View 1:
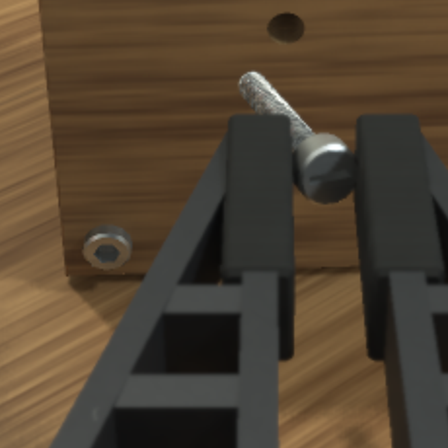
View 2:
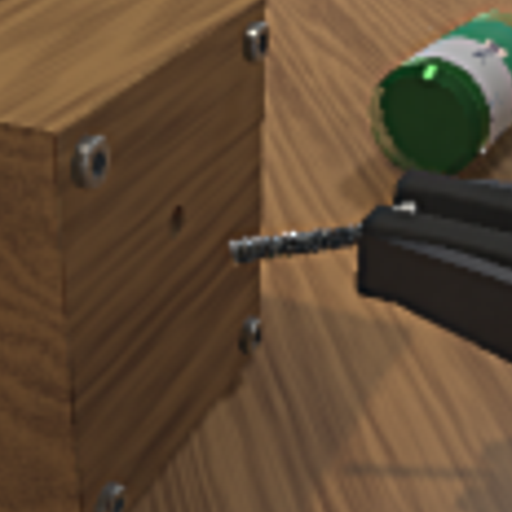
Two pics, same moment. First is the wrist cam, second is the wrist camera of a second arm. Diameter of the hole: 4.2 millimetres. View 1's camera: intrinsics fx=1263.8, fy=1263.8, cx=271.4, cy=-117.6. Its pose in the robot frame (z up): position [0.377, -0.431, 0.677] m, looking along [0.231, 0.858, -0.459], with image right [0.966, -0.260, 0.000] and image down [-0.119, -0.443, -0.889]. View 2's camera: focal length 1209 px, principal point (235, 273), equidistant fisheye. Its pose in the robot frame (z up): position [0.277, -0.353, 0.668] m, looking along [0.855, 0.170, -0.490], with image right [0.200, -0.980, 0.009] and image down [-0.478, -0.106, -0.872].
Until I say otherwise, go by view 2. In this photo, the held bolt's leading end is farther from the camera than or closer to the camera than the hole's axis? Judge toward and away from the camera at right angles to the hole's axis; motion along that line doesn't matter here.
closer
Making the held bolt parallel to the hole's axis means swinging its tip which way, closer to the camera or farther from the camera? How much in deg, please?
farther, 7.4°
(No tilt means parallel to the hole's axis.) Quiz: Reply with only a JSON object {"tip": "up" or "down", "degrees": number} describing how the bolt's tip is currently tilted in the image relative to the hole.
{"tip": "down", "degrees": 20.1}
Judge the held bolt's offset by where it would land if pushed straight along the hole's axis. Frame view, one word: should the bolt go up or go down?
up
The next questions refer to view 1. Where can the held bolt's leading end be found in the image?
(251, 84)
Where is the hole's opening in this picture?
(286, 28)
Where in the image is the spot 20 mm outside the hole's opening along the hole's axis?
(297, 145)
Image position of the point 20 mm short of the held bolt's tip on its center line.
(320, 165)
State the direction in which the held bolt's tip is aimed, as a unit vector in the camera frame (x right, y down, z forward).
[-0.32, -0.21, 0.92]
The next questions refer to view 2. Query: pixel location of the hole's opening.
(176, 222)
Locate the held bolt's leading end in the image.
(233, 253)
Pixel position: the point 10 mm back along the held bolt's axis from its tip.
(314, 241)
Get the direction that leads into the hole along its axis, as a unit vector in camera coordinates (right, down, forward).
[-0.91, -0.21, 0.35]
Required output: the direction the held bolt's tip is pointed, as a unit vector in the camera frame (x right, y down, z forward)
[-0.97, 0.14, 0.22]
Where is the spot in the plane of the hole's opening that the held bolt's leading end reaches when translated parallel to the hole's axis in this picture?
(161, 237)
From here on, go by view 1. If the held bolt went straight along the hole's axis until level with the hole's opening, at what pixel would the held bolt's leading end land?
(248, 31)
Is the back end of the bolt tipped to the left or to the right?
right
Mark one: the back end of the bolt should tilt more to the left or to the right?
left
